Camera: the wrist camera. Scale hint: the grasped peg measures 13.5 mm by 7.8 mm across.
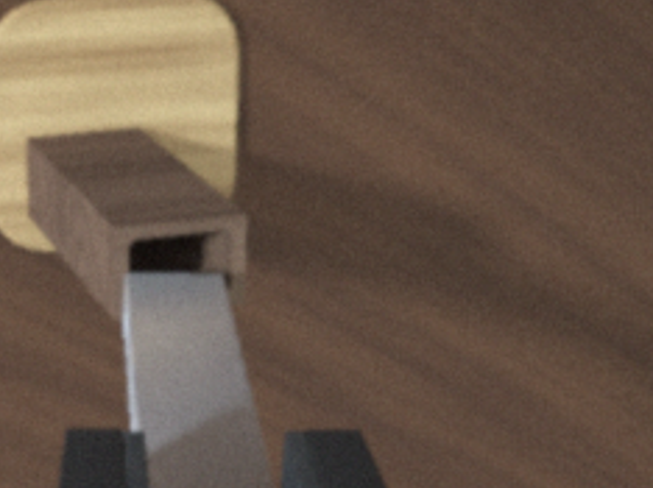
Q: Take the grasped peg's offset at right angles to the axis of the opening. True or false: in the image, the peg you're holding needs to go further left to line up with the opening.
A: False
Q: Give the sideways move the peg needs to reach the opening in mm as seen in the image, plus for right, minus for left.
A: +2.1 mm
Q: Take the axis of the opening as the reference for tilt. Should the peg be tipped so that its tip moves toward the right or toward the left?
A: Its tip should move toward the left.
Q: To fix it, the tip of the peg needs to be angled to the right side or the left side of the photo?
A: It needs to be angled to the left side.
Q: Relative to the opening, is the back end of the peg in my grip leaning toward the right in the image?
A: No
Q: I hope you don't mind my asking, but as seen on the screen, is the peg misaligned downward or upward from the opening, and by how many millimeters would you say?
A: Downward, 3.3 mm
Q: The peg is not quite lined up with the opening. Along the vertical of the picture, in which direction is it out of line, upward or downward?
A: Downward
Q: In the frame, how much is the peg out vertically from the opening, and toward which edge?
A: 3.3 mm, toward the bottom edge
